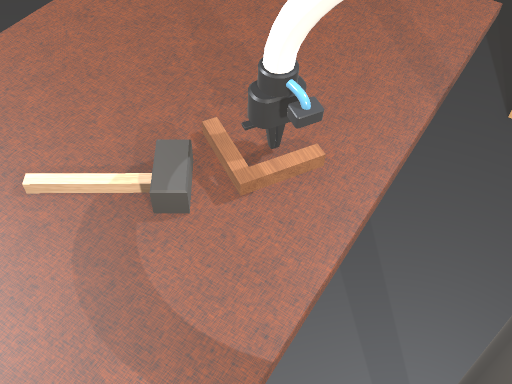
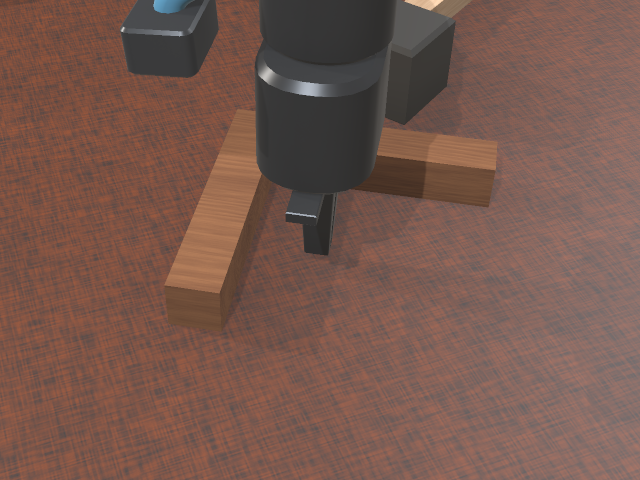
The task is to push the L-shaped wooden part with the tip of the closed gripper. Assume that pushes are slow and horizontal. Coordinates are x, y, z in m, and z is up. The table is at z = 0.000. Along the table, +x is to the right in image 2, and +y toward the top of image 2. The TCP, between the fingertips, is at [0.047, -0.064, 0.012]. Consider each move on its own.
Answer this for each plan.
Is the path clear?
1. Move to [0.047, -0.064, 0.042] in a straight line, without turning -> Yes
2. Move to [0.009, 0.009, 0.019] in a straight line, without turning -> No
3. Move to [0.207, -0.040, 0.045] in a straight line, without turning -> Yes
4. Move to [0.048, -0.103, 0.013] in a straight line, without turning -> Yes
